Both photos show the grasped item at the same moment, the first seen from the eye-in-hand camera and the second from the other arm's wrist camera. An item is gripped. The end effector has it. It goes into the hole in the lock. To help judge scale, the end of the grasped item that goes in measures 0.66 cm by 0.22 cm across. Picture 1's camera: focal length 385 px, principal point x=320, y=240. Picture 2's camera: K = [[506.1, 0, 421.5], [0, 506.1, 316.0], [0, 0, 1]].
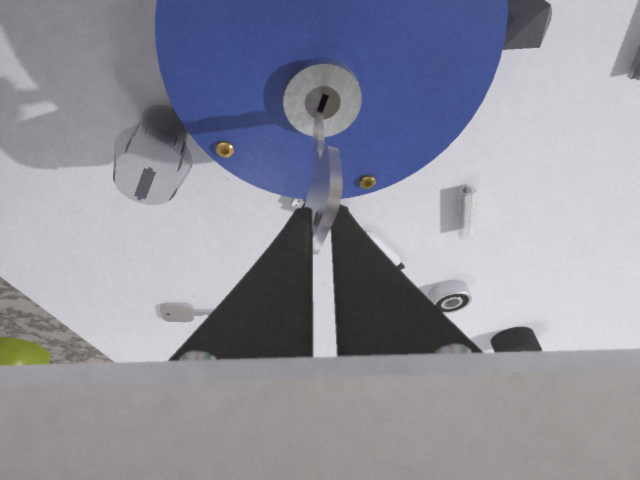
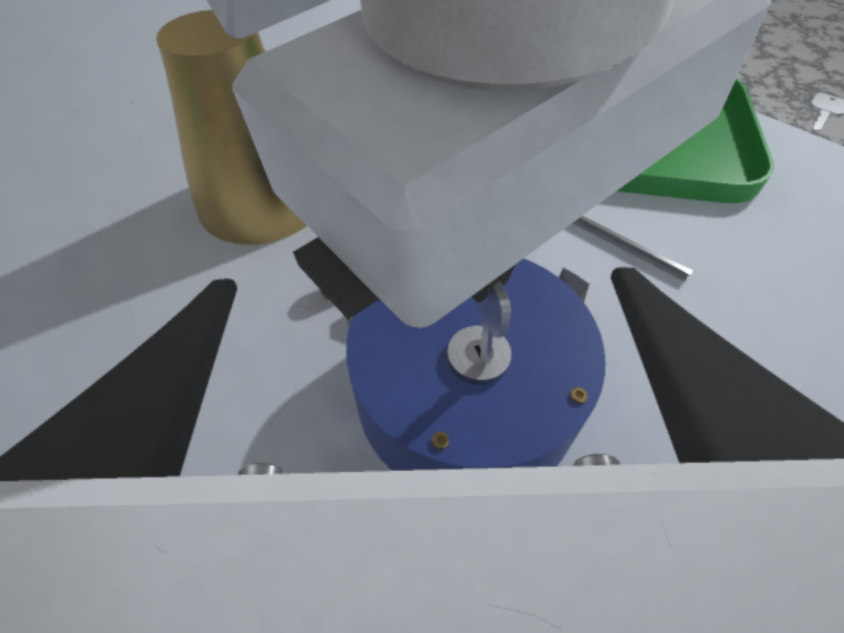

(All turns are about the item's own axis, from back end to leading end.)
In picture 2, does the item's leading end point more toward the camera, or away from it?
Away

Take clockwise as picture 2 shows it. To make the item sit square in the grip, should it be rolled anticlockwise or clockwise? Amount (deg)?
Anticlockwise, 18 deg

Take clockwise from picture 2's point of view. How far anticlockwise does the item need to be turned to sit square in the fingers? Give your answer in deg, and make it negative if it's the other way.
18

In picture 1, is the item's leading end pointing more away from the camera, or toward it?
Away

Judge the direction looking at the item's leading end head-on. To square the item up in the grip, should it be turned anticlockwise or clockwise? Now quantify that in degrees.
Clockwise, 18 deg
